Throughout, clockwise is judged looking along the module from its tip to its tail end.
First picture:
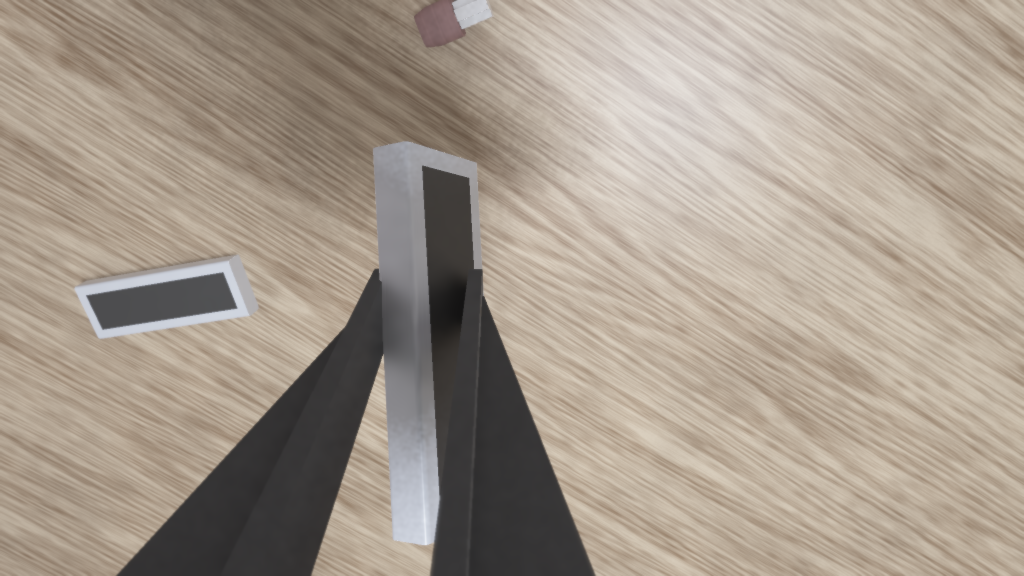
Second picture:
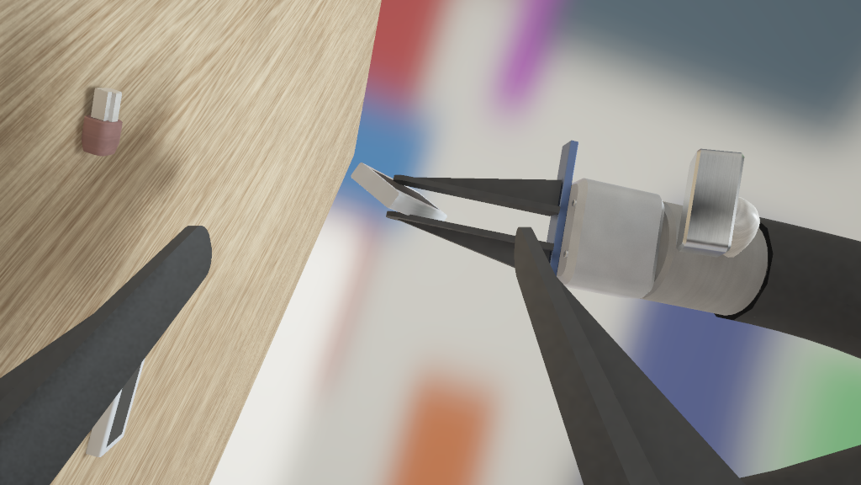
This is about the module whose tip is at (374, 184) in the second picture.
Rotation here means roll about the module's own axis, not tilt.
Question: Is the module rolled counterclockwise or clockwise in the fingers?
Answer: clockwise
